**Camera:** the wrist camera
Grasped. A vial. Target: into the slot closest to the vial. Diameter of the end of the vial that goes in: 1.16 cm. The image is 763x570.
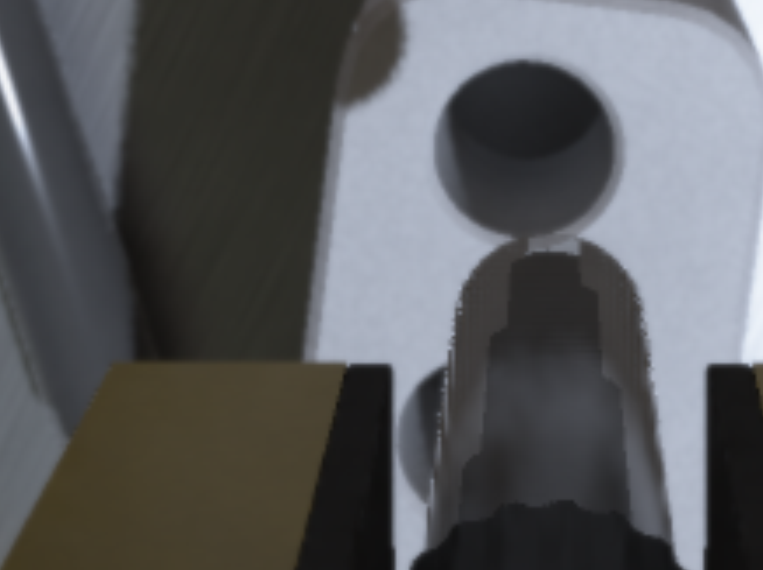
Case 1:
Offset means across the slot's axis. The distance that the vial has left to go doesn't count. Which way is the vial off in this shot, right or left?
It's off to the right.
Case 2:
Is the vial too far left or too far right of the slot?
right
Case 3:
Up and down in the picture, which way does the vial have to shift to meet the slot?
Up
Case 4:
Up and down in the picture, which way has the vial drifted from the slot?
Down
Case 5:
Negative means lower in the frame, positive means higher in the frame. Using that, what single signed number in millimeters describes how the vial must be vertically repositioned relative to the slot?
+1.4 mm
